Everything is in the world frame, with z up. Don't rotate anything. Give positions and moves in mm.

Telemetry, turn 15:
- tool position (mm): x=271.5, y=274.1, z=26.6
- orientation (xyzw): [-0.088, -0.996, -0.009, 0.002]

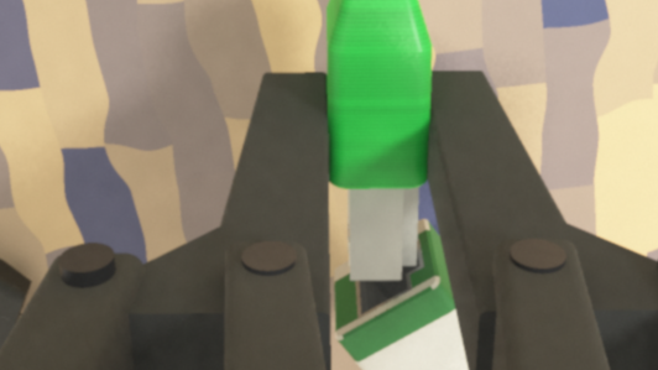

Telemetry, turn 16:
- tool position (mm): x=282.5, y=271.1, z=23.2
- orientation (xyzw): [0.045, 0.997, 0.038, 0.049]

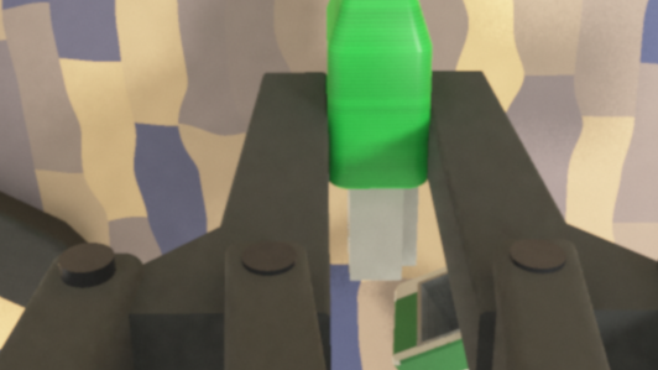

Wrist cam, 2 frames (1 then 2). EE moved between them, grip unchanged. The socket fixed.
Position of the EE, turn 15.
x=271.5, y=274.1, z=26.6
